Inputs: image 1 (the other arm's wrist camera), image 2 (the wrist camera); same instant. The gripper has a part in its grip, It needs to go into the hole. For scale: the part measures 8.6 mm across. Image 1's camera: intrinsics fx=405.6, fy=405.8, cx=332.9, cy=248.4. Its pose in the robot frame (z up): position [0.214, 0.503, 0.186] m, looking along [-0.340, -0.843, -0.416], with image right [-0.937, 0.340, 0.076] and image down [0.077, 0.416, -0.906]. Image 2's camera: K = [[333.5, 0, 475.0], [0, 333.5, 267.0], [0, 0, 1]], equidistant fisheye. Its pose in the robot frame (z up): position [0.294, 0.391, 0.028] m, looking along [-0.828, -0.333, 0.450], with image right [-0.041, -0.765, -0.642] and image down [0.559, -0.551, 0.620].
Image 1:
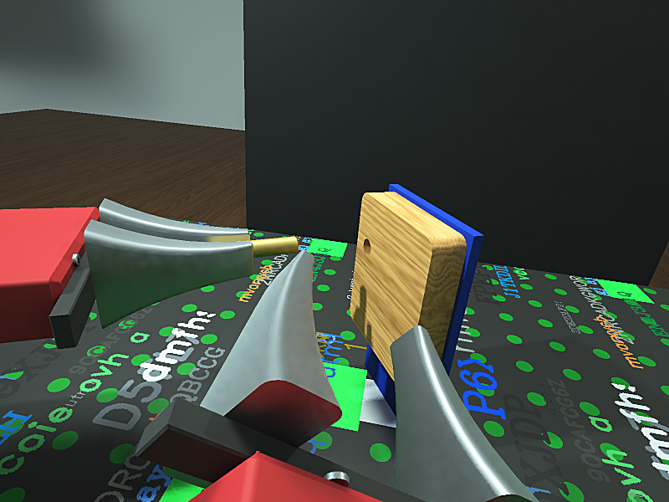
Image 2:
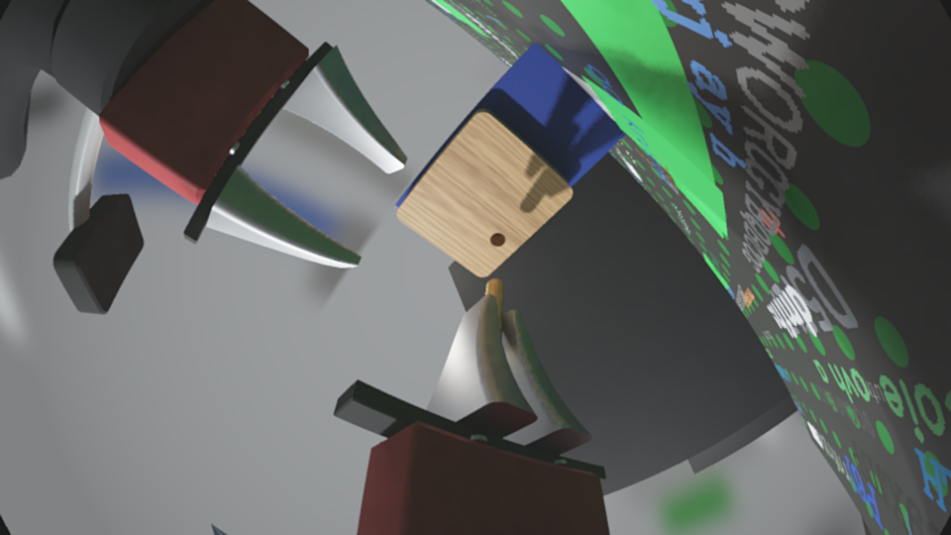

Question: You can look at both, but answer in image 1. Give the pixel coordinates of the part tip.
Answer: (296, 244)
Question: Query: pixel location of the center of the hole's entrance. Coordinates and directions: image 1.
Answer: (367, 247)
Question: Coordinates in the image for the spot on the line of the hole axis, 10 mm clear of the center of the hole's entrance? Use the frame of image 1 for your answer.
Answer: (349, 248)
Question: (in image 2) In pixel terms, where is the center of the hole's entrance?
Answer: (497, 239)
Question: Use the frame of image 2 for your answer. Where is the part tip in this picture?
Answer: (495, 285)
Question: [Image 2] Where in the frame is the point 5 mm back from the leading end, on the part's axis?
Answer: (495, 291)
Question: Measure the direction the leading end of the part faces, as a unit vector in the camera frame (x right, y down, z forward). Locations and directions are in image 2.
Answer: [0.09, -0.53, 0.85]
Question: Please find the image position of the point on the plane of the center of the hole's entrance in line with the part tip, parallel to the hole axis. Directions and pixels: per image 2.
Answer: (495, 245)
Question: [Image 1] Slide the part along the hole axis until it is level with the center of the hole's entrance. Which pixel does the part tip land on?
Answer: (366, 239)
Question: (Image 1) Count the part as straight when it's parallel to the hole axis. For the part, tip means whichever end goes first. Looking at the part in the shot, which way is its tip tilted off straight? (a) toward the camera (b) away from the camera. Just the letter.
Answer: b
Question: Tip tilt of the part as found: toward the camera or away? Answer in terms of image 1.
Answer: As found, the tip is tilted 3° away from the camera.
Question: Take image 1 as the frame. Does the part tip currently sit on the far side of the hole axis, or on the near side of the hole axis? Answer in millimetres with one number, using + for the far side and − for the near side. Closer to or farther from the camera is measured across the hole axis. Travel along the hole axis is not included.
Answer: -0.5
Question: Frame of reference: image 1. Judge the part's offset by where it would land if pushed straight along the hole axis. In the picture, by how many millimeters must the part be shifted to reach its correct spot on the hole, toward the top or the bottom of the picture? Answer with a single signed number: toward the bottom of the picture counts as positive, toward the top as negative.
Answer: +4.3 mm
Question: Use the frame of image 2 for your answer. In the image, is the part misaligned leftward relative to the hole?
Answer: Yes
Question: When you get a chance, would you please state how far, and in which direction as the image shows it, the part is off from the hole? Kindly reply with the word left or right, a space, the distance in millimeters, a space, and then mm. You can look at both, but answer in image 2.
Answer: left 1.8 mm
